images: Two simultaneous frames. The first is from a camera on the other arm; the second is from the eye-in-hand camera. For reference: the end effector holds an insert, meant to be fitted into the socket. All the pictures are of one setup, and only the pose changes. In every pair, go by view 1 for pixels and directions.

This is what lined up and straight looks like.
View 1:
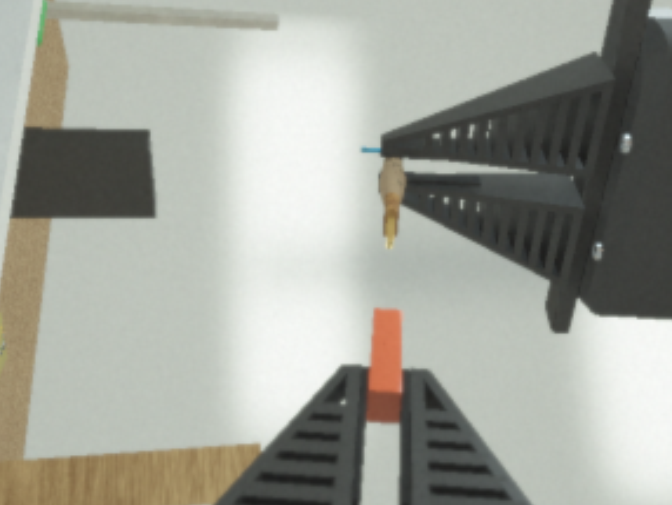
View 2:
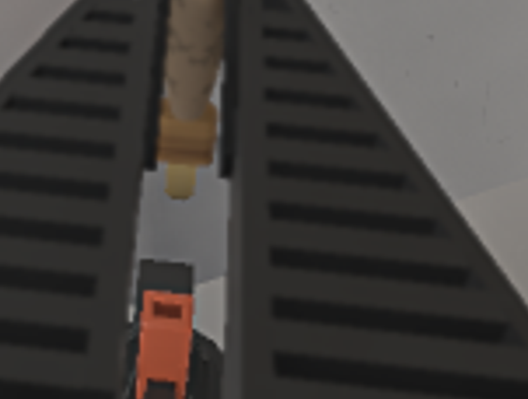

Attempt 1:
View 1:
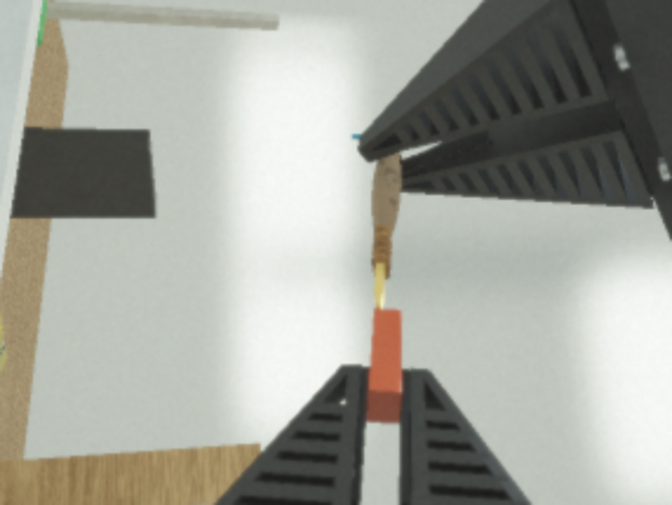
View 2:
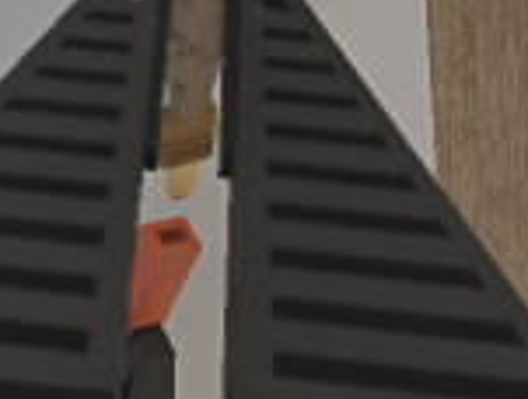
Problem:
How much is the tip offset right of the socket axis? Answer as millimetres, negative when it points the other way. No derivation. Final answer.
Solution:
-2.0
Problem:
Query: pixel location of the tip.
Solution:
[378, 306]
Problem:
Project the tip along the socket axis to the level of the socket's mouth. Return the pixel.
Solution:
[377, 322]
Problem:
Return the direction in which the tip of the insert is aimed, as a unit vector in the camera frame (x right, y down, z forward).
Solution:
[-0.08, 0.78, -0.62]
